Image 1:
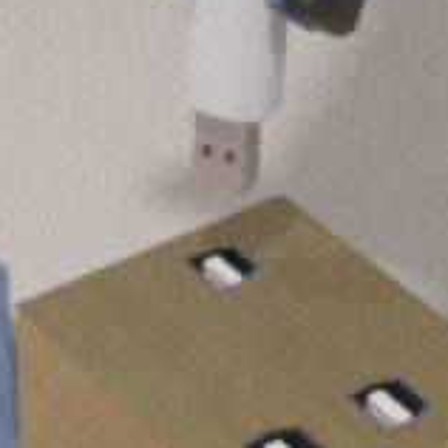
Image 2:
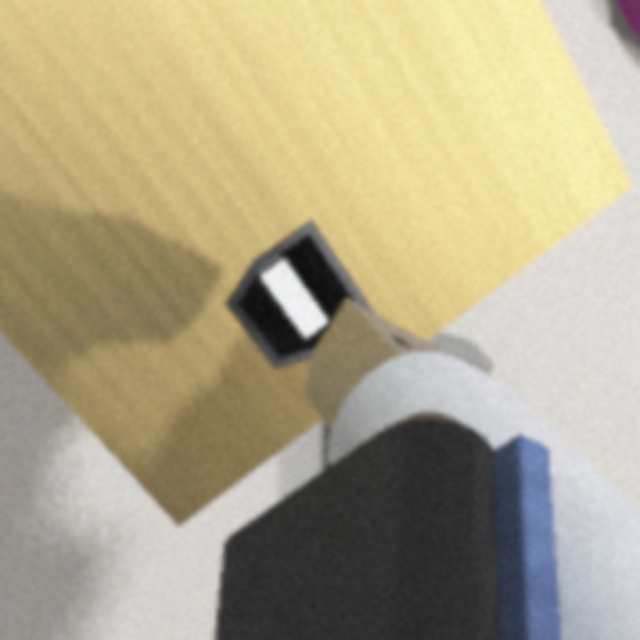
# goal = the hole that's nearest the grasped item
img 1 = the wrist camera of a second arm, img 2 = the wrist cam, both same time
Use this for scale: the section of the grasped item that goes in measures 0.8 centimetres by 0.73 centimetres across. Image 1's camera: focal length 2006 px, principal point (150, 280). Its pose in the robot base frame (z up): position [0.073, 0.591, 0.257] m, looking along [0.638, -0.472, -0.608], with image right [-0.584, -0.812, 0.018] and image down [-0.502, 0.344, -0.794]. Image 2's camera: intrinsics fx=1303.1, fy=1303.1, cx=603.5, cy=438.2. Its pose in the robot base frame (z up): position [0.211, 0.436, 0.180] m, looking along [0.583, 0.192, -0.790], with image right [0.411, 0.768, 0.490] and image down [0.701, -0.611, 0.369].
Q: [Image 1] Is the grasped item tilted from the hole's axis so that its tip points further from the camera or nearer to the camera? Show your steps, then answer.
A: Tip at (229, 177)
20 mm back along its center line: (235, 50)
If it were straight, that would be at (235, 55)
The difference has a component of 5.1 px further from the camera
At about 3.83 px/mm, that's 5.1 / 3.83 = 1.3 mm
Its tail end leans asin(1.3 / 20) = 4° that way, so its tip points nearer to the camera
=> nearer
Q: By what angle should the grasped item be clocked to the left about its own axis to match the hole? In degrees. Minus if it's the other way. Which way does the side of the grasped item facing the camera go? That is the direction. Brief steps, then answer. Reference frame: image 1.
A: Across its tip, its midline runs from (203, 170) to (254, 185)
Matched to the hole, that would run from (211, 165) to (246, 190)
So it's rolled about 25° to the right
=> 25
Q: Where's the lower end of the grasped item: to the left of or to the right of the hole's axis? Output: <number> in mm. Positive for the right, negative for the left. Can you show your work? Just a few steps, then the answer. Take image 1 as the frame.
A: Tip at (229, 177), hole at (223, 265)
Gap along the axis ≈ 15.5 mm
Pushed straight in, it lands at (224, 266)
Its miss has a component of 0.6 px to the right
Scale that way ≈ 6.88 px/mm
Offset = 0.6 / 6.88 = 0.1 mm
=> 0.1
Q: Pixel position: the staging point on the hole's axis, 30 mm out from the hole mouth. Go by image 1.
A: (232, 90)
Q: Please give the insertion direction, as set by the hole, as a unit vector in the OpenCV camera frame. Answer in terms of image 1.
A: [-0.02, 0.79, 0.61]
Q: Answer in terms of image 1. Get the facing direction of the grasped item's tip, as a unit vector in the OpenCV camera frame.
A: [-0.02, 0.83, 0.55]
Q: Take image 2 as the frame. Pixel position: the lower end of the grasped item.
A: (364, 365)
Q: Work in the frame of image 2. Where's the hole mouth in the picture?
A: (298, 302)
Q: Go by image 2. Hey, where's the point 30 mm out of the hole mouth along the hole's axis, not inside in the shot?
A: (447, 442)
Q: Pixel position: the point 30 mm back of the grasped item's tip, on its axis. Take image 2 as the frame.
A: (555, 586)
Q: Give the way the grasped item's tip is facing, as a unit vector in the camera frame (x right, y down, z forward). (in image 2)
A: [-0.48, -0.43, 0.77]
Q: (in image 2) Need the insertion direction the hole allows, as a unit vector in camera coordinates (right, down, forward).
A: [-0.49, -0.37, 0.79]
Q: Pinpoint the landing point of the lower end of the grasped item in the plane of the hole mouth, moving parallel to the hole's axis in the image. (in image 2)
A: (297, 302)
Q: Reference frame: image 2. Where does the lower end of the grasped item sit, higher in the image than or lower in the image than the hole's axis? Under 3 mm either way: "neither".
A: neither
